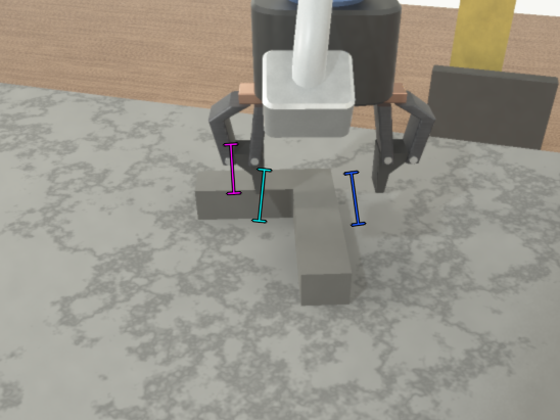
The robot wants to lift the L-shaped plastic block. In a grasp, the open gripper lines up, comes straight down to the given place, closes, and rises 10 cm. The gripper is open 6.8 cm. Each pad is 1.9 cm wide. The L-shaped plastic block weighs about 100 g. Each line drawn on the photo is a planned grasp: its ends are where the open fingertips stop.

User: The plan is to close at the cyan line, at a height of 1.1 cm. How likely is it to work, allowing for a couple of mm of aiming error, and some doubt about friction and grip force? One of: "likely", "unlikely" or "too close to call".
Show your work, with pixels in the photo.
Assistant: Open fingertips: (264, 169) and (259, 220)
Way in: clear.
The fingers overlap it by 1.1 cm from their tips.
Width at the pads: 2.7 cm
Once gripped, the pads press on it head-on.
Weight: about 100 g
Center of mass: (290, 216), 3.5 cm horizontally from the middle of where it's gripped
The pads can hold that.
Answer: likely
